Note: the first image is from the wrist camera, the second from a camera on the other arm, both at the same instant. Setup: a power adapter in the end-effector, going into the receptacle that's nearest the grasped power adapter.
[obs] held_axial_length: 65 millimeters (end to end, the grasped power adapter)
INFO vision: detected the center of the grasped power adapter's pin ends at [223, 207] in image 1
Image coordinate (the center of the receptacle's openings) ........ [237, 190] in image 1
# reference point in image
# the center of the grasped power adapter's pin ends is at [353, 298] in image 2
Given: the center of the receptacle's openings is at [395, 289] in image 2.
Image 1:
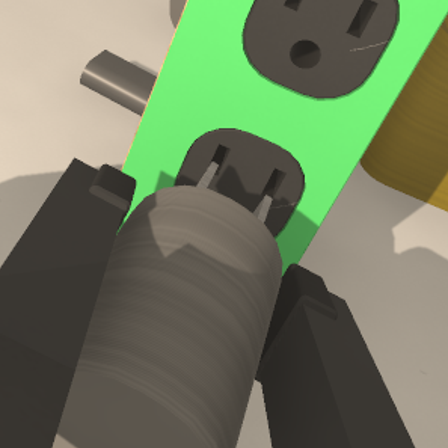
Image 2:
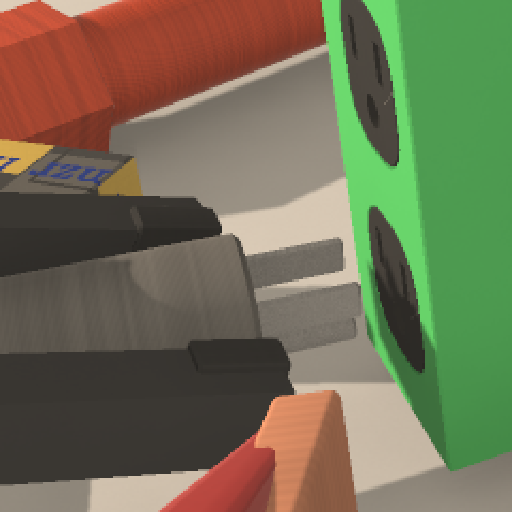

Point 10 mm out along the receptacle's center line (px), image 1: [229, 217]
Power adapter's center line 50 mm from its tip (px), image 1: [145, 377]
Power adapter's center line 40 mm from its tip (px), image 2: [117, 348]
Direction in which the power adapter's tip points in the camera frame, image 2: [0.95, -0.15, 0.29]
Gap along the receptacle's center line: 7 mm
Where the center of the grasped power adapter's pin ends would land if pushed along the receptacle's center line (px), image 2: [392, 286]
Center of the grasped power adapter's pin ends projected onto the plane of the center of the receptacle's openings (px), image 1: [228, 188]
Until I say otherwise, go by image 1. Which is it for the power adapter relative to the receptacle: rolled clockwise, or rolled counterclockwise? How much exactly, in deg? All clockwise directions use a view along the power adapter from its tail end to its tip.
Clockwise, 6.8 deg
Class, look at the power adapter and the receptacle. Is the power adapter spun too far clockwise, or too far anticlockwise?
clockwise
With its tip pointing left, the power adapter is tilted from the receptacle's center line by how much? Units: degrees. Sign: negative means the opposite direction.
-4.5
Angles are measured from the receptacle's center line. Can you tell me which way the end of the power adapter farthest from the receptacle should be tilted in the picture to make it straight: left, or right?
Right
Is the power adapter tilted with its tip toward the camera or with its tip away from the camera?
It's tilted 3.2° with its tip away from the camera.
